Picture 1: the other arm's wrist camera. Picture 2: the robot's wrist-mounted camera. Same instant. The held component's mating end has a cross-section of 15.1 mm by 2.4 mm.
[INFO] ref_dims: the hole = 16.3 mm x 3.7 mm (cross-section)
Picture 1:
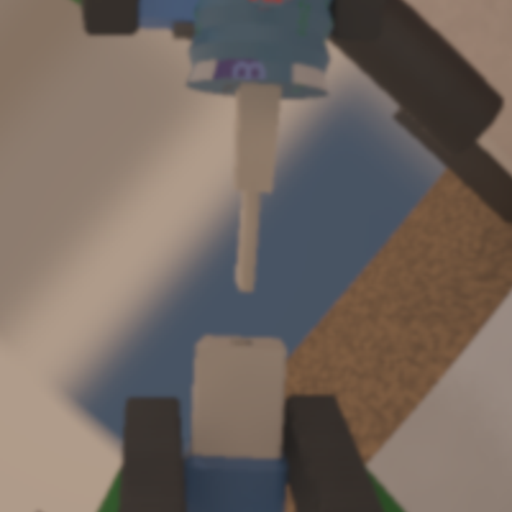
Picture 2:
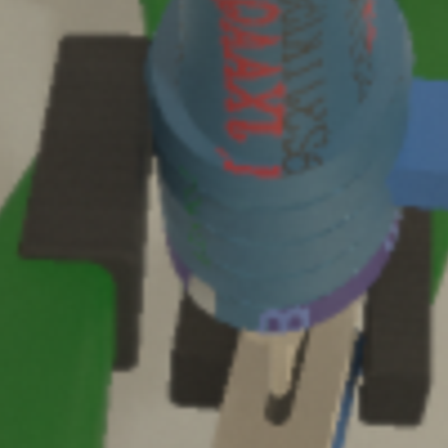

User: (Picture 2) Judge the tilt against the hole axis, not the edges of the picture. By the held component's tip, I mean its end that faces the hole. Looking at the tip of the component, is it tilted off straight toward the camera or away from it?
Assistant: Toward

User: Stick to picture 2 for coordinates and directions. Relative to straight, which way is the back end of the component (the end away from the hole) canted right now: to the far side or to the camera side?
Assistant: Far side

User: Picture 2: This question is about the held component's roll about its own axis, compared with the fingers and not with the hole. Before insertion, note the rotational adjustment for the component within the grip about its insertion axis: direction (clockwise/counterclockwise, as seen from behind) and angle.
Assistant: Counterclockwise, 10°
